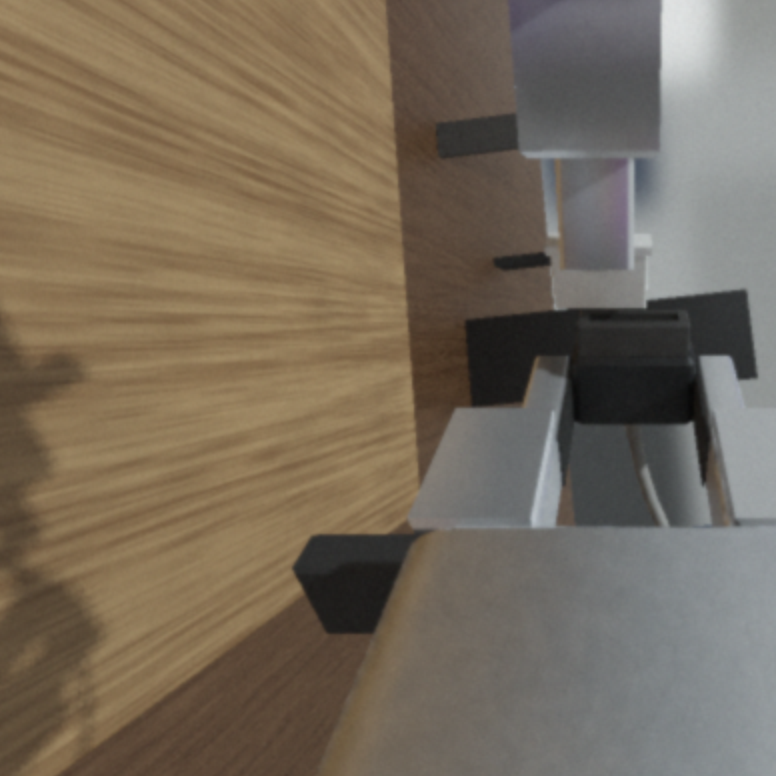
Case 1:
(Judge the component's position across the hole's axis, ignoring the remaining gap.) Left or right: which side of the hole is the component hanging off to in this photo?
left

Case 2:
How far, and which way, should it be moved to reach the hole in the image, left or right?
6.9 mm right

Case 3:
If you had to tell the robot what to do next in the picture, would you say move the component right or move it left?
I'd say move it right.

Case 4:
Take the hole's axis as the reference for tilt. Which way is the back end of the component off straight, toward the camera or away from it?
Toward the camera, by 18°.
